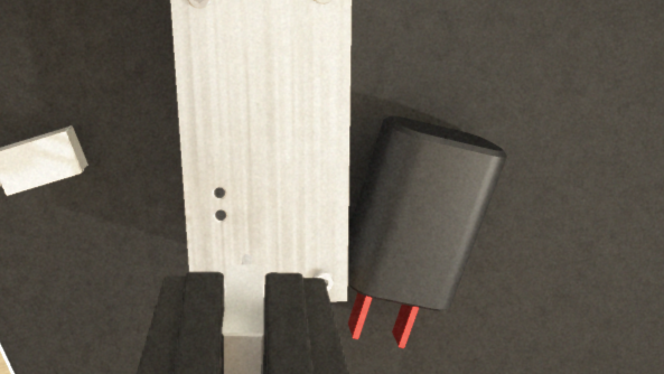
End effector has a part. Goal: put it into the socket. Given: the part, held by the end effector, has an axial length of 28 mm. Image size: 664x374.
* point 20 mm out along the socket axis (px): [216, 249]
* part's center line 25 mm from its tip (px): [243, 354]
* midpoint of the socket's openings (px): [220, 204]
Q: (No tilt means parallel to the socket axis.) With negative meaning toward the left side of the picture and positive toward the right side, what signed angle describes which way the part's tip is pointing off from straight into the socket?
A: +2.6°
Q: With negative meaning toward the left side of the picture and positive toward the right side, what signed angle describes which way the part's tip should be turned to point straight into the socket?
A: -2.6°
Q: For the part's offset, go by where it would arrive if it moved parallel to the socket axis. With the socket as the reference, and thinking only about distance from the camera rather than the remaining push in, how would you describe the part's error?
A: Further from the camera than the target
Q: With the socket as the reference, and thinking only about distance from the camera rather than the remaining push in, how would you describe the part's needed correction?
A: Closer to the camera
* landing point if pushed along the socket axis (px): [245, 248]
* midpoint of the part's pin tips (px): [246, 270]
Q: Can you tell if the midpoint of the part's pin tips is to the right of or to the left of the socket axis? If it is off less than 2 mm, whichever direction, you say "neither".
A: right
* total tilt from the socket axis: 2.6°
